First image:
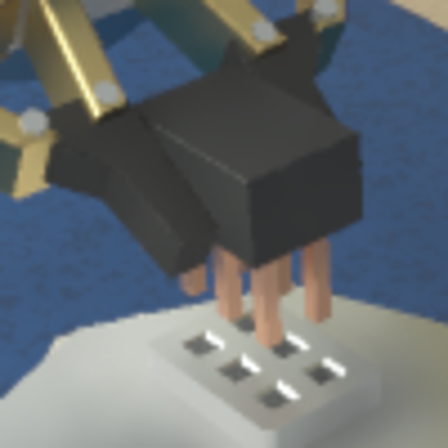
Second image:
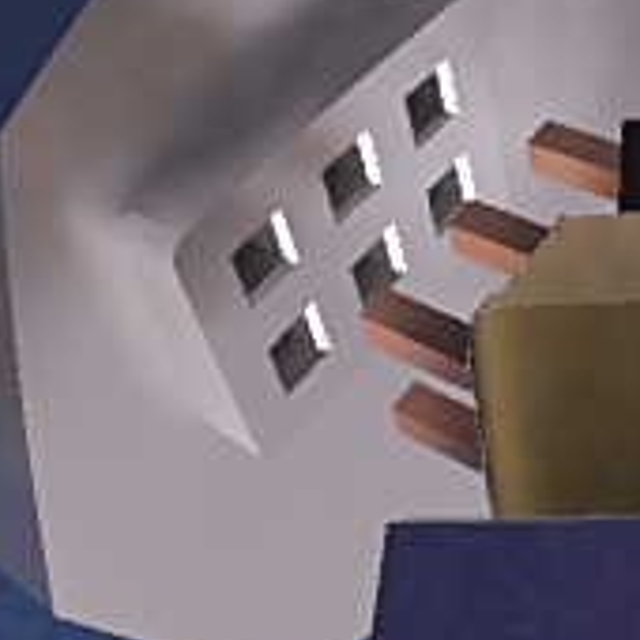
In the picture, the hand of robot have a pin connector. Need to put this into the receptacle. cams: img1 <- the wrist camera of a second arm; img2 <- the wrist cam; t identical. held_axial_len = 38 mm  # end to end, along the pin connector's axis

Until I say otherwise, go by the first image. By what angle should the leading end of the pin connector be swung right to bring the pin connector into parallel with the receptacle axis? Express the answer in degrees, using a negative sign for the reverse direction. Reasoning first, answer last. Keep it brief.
Leading end at [255, 302]
30 mm back along its center line: [243, 161]
If it were straight, that would be at [242, 160]
The difference has a component of 0.9 px right
At about 5.51 px/mm, that's 0.9 / 5.51 = 0.2 mm
Its rear end leans asin(0.2 / 30) = 0° that way
Answer: 0
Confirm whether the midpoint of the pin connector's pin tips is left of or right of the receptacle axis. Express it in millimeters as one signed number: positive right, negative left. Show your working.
Leading end at [255, 302], receptacle at [262, 357]
Gap along the axis ≈ 13.0 mm
Pushed straight in, it lands at [261, 358]
Its miss has a component of 1.1 px left
Scale that way ≈ 4.99 px/mm
Offset = 1.1 / 4.99 = 0.2 mm
Answer: -0.2
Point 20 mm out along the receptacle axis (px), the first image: [254, 270]
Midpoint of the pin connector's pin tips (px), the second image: [473, 274]
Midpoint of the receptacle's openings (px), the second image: [365, 225]
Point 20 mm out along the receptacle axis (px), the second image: [536, 298]
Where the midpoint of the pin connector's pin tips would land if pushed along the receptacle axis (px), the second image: [366, 227]
